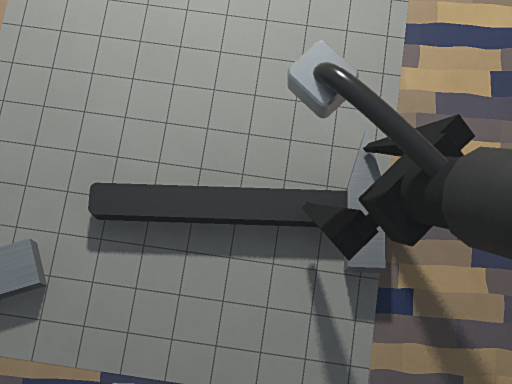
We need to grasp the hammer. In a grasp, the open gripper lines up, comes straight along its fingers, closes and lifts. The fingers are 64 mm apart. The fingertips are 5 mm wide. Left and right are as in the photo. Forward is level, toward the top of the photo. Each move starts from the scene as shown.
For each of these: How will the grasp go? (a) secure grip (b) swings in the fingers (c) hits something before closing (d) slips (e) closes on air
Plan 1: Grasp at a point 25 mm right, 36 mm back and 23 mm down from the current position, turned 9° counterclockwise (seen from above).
c
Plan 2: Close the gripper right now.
e
